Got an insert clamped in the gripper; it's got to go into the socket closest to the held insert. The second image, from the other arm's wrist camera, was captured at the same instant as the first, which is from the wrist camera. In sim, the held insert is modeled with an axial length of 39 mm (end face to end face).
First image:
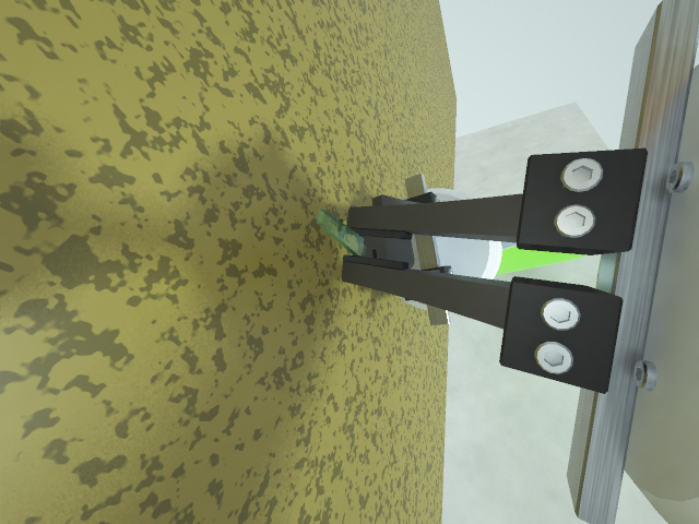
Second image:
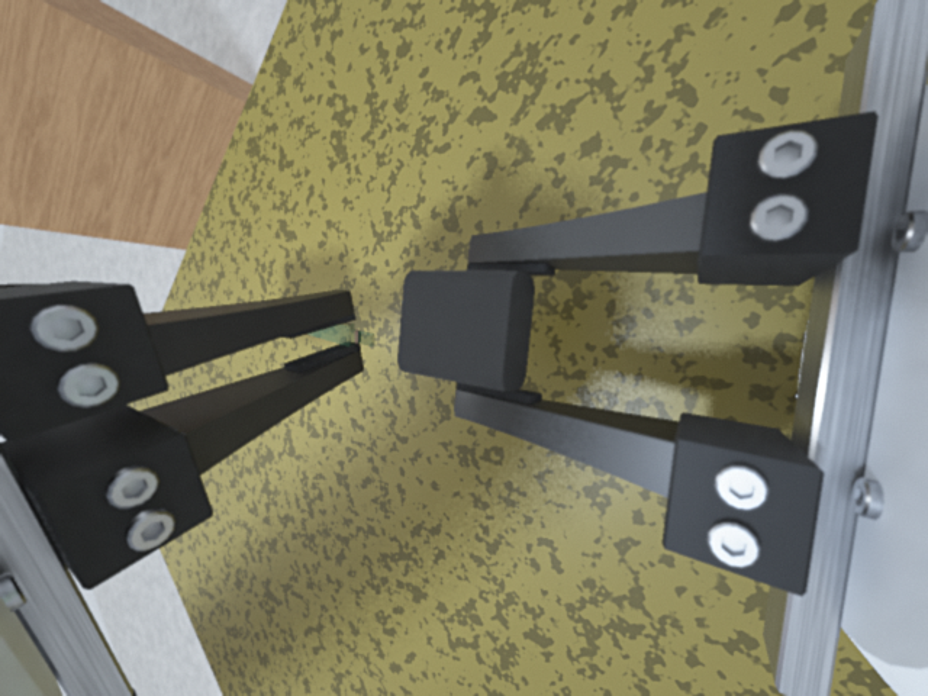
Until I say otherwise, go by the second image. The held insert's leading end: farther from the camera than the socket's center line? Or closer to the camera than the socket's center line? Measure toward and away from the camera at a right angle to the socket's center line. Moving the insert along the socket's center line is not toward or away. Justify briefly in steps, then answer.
The second image: leading end at (373, 340), socket at (411, 347)
The first image: leading end at (363, 251), socket at (374, 254)
Let g be the gap along the axis, d the offset away from the second image's camera, and s the offset downward in the second image
s ≈ -0.4 mm
In the second image it looks 10.5 mm out along the axis: 0.76 g - 0.65 d = 10.5
In the first image it looks 3.7 mm out along the axis: 0.46 g + 0.84 d - 0.29 s = 3.7
Solving: g = 11.9 mm, d = -2.2 mm
So: closer

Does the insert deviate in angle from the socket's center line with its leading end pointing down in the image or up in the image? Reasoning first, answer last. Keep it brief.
Leading end at (373, 340)
10 mm back along its center line: (341, 333)
If it were straight, that would be at (348, 336)
The difference has a component of 2.7 px up in the image
At about 3.52 px/mm, that's 2.7 / 3.52 = 0.8 mm
Its back end leans asin(0.8 / 10) = 5° that way, so its leading end points down in the image
So: down

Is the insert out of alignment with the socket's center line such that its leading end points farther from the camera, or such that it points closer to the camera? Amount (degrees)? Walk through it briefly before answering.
Leading end at (373, 340)
10 mm back along its center line: (341, 333)
If it were straight, that would be at (348, 336)
The difference has a component of 8.4 px closer to the camera
At about 2.9 px/mm, that's 8.4 / 2.9 = 2.9 mm
Its back end leans asin(2.9 / 10) = 17° that way, so its leading end points farther from the camera
So: 17 degrees farther

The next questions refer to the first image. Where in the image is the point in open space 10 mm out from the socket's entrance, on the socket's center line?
(361, 254)

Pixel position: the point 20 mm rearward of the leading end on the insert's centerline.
(347, 237)

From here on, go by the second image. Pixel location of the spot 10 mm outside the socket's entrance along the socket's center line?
(384, 343)

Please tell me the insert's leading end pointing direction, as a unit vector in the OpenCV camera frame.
[0.95, 0.21, -0.23]

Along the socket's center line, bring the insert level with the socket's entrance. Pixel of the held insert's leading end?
(406, 344)

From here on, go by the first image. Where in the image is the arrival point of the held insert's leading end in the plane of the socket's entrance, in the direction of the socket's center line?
(378, 252)
